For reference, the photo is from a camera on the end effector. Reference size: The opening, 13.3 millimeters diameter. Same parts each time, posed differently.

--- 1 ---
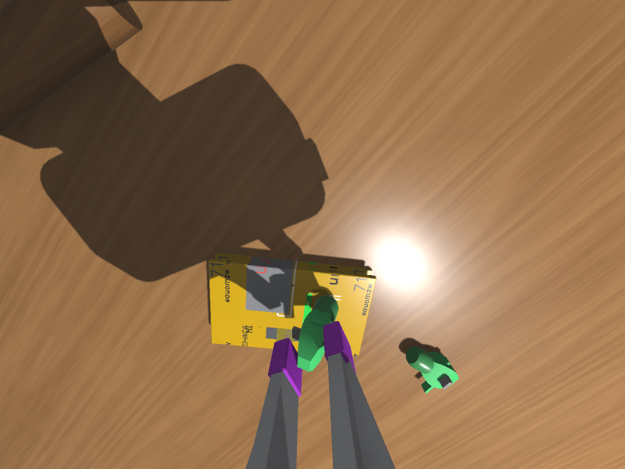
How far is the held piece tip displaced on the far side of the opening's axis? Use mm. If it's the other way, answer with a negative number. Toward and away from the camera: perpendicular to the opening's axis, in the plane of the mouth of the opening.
0.6

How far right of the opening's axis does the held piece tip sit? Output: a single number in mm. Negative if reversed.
5.6

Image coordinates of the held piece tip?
(328, 302)

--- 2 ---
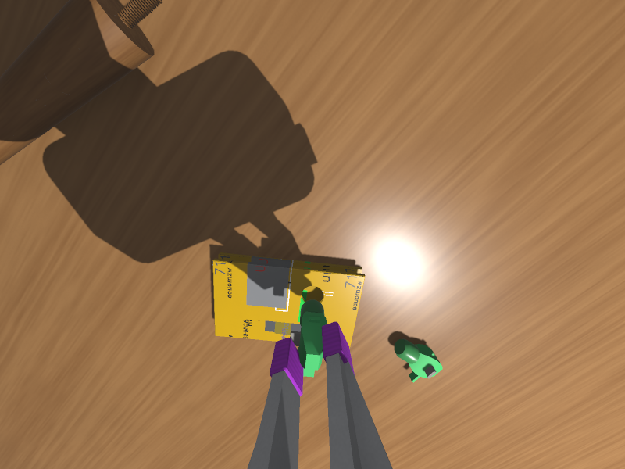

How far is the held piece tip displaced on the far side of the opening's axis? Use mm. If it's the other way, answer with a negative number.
0.0

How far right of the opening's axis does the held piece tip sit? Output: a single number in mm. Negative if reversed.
0.0

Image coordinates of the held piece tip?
(312, 307)

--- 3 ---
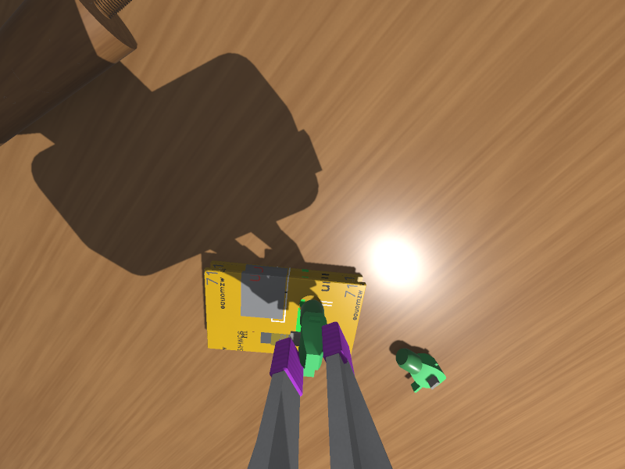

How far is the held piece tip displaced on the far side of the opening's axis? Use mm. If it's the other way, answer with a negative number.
-1.3

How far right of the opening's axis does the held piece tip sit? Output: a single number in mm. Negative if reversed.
1.1

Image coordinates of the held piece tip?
(312, 307)

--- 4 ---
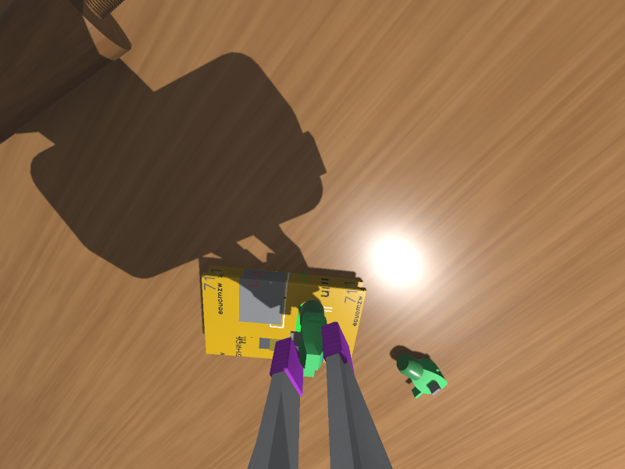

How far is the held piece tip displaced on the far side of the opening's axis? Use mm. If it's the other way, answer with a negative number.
-2.9

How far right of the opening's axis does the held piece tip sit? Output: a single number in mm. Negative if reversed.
1.5

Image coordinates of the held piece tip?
(312, 307)

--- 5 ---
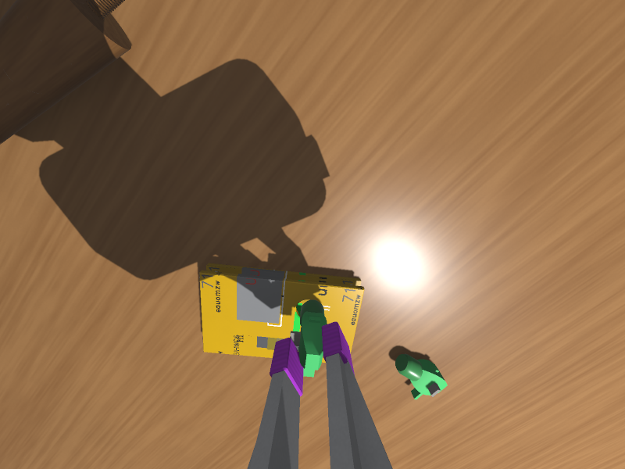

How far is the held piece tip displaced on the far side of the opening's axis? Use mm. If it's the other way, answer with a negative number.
-2.0

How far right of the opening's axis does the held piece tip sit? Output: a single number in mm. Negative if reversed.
2.8

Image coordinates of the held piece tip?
(312, 307)

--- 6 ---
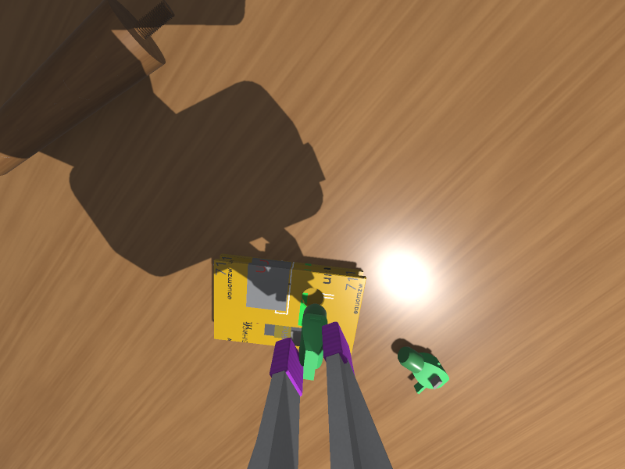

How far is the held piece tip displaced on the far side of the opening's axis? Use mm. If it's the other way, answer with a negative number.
3.2

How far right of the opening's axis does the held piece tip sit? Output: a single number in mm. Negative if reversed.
1.8

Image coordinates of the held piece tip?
(315, 312)

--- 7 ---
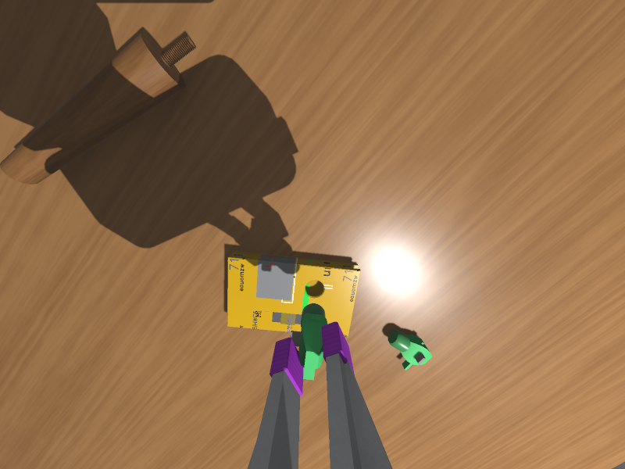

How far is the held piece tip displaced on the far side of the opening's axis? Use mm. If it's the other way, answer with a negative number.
-2.5

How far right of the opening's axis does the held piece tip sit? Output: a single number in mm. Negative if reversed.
-0.9

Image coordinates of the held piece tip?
(313, 311)

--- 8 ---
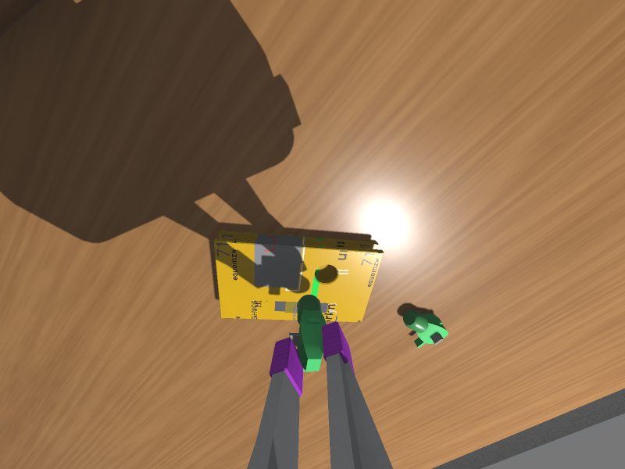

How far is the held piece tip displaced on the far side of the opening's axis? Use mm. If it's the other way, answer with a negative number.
10.4

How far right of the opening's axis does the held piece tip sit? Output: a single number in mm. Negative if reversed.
-11.8

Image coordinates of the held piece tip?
(308, 301)
